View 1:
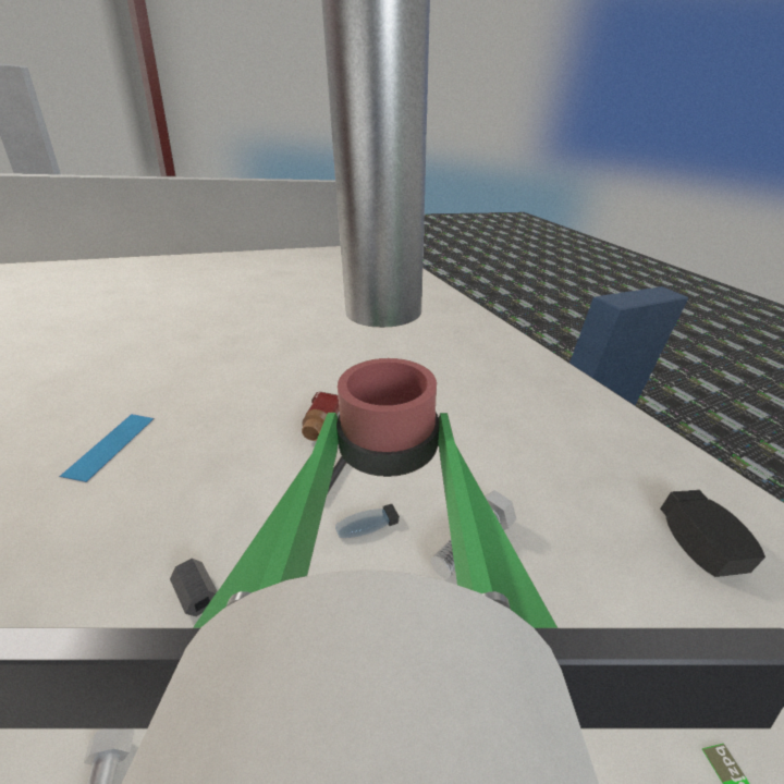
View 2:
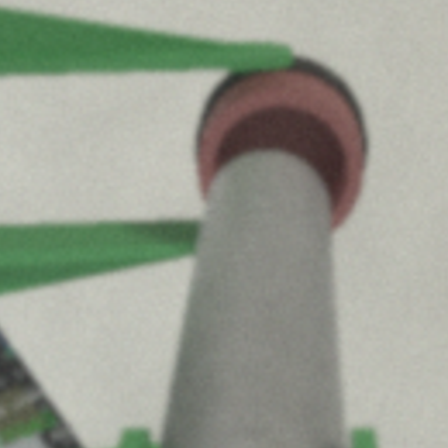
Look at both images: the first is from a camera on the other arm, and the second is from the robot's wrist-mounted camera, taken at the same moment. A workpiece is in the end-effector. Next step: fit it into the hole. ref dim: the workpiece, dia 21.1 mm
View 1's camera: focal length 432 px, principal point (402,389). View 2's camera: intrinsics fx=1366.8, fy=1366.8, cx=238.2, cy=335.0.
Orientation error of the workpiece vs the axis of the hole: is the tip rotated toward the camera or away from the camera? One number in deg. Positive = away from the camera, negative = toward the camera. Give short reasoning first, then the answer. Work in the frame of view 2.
Tip at (267,211)
50 mm back along its center line: (260,328)
If it were straight, that would be at (260,328)
The difference has a component of 0.0 px toward the camera
At about 6.77 px/mm, that's 0.0 / 6.77 = 0.0 mm
Its rear end leans asin(0.0 / 50) = 0° that way
Answer: 0
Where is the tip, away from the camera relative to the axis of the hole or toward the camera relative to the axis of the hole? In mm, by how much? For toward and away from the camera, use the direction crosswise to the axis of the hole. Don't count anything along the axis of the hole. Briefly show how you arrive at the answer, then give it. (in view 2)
View 2: tip at (267,211), hole at (280,172)
View 1: tip at (383,311), hole at (387,382)
Let g be the gap along the axis, d the offset away from view 2's camera, and s the offset to the right in view 2
s ≈ -2.0 mm
In view 2 it looks 6.7 mm out along the axis: 0.29 g + 0.96 d + 0.01 s = 6.7
In view 1 it looks 19.8 mm out along the axis: 0.84 g - 0.04 d + 0.53 s = 19.8
Solving: g = 24.8 mm, d = -0.5 mm
Answer: Toward, 0.5 mm
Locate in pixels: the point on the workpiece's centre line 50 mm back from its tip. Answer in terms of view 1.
(378,92)
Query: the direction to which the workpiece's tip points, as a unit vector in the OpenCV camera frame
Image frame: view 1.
[0.00, 0.84, 0.55]
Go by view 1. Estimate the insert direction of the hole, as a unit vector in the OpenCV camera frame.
[0.00, 0.84, 0.55]
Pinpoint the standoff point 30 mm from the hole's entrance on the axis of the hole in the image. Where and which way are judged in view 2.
(278,224)
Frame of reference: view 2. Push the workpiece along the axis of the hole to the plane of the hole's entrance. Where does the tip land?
(270,169)
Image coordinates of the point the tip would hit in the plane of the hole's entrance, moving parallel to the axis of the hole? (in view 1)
(385,385)
